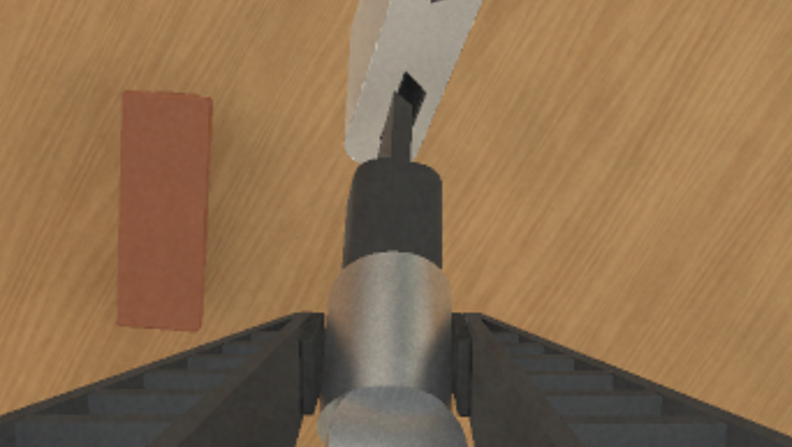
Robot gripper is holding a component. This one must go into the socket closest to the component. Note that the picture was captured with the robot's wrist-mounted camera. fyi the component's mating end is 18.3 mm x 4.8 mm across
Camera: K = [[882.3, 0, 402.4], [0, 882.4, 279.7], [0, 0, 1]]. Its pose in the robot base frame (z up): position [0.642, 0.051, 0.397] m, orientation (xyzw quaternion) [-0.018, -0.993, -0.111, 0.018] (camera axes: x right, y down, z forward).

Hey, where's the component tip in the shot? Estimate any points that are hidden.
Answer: x=396, y=122

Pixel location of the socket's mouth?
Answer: x=405, y=109

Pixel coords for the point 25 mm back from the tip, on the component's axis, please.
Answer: x=393, y=207

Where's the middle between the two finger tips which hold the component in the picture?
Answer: x=387, y=345

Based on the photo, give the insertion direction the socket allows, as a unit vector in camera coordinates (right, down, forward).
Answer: [0.00, -0.80, 0.61]

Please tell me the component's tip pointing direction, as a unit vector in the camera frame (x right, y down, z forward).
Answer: [0.02, -0.79, 0.61]

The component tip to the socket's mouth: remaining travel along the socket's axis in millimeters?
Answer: 6 mm

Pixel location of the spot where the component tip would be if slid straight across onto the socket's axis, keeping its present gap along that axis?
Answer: x=405, y=129

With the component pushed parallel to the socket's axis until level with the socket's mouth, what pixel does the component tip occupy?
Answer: x=396, y=102

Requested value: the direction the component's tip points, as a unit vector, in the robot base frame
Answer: [-0.07, -0.64, -0.77]

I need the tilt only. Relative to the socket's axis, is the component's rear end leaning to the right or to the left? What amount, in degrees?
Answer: 1.2° left

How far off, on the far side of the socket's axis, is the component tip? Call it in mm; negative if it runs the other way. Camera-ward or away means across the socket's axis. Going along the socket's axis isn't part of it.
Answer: -2

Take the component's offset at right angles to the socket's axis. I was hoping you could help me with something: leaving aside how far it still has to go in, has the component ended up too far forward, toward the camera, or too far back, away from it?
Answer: forward

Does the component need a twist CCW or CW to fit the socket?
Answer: It needs a 4.8° twist CW.

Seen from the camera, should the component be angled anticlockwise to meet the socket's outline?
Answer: No

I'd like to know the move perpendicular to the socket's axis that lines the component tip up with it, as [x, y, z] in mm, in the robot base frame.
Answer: [-2.0, 1.7, -1.3]

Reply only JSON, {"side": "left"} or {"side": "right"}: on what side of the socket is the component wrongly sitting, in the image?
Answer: {"side": "left"}

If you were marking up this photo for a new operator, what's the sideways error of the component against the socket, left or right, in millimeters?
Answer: Left, 2 mm
